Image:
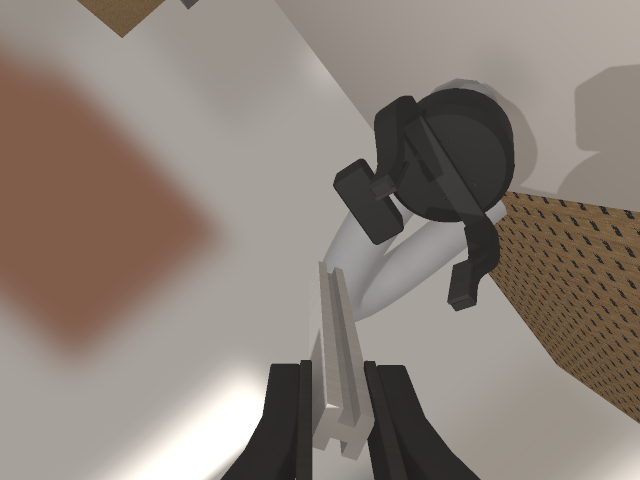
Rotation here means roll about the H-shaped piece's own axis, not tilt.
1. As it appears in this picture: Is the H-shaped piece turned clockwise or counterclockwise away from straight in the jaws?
clockwise

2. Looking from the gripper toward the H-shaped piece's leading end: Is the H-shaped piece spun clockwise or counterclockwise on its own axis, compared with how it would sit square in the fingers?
clockwise

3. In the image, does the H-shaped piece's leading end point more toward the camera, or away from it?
away

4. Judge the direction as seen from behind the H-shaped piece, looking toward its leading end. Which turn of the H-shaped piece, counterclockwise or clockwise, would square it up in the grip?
counterclockwise
